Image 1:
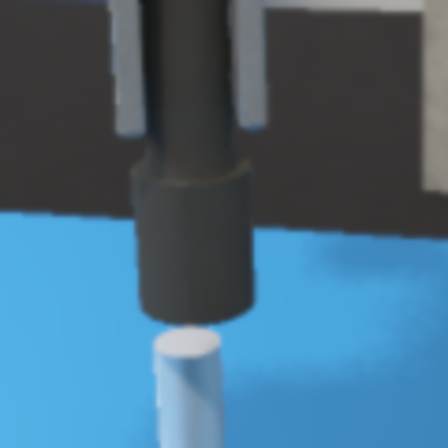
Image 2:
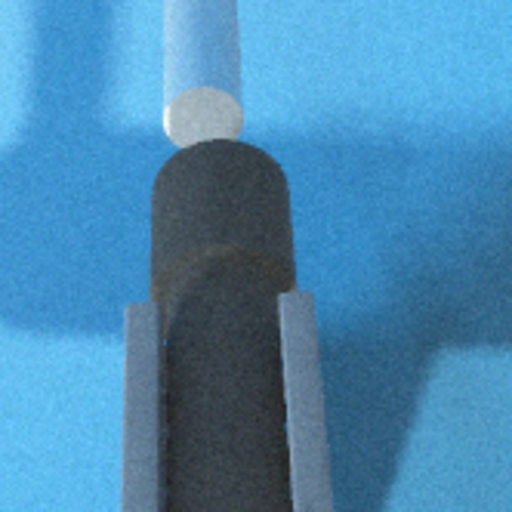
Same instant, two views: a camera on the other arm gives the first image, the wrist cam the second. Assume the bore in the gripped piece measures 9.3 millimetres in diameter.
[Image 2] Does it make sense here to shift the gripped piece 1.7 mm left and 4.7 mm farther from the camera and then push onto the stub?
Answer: No. That move goes the wrong way. Shift the gripped piece 1.7 mm left and 4.7 mm closer to the camera. Then slide it straight on.
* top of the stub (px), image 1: (187, 341)
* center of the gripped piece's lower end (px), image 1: (197, 303)
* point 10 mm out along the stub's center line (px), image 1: (184, 273)
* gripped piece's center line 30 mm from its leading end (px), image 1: (187, 81)
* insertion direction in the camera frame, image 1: [0.03, 0.96, 0.28]
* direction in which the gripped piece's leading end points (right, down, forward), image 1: [0.04, 0.97, 0.25]
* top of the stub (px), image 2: (203, 121)
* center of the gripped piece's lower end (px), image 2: (220, 195)
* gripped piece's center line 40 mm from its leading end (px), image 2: (227, 448)
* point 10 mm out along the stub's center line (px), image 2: (204, 174)
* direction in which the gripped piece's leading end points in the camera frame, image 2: [0.01, -0.68, 0.73]
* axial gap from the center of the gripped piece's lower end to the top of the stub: 7.7 mm
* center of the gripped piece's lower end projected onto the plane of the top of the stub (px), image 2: (219, 154)
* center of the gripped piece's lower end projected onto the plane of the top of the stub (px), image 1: (200, 357)
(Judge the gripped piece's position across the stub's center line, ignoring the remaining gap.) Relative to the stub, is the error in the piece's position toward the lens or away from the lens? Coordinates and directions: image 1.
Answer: Toward the lens
